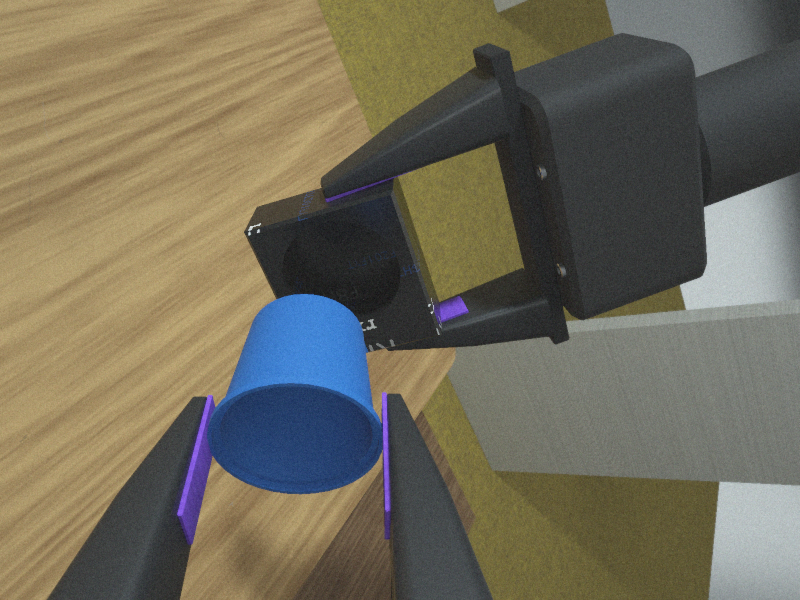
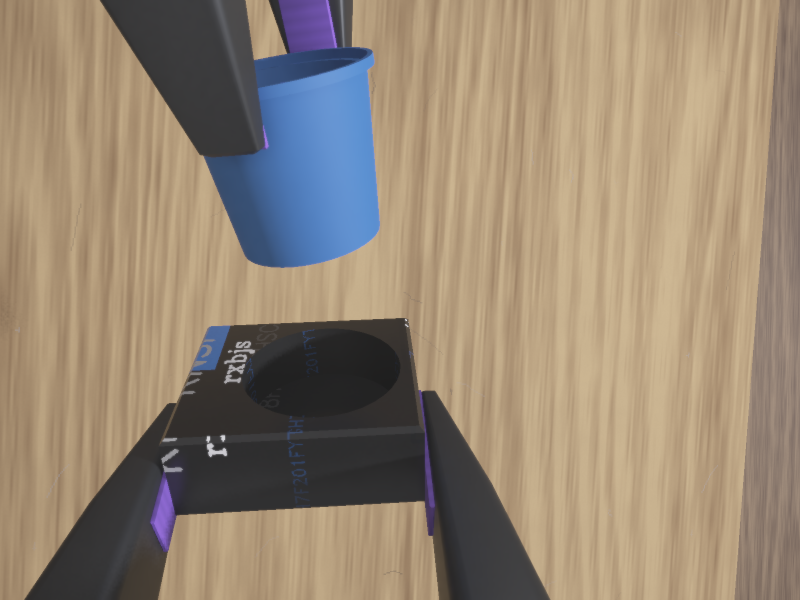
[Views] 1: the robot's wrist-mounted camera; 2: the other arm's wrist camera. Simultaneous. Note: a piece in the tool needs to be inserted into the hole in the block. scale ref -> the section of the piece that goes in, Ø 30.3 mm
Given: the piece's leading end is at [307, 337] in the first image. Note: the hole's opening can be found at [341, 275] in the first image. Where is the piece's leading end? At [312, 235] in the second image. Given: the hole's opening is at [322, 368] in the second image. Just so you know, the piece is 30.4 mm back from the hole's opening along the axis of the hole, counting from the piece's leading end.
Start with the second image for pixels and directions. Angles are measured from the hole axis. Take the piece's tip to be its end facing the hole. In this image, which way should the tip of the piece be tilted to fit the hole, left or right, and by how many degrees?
Left, 8 degrees
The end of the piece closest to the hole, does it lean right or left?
It leans right.
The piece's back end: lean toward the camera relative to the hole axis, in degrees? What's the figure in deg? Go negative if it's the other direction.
0
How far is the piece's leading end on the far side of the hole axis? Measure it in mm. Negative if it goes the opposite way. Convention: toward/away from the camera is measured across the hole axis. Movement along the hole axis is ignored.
6.7
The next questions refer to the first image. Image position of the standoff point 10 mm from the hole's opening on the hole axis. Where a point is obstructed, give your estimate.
[338, 291]
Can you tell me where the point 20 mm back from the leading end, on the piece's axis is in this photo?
[301, 393]
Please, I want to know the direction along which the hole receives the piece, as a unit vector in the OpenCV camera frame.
[0.02, -0.53, 0.85]
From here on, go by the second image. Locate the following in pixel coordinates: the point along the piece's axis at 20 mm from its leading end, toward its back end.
[290, 146]
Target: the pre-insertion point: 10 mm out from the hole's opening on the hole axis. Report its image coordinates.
[318, 331]
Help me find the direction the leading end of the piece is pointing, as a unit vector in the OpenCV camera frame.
[0.15, 0.86, 0.48]
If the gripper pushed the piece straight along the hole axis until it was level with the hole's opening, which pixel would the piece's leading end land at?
[322, 352]
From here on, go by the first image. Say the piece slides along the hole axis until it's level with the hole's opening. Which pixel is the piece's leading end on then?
[321, 281]
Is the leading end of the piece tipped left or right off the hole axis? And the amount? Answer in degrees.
5° left
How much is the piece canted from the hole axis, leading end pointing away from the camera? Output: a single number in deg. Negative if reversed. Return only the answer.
-6
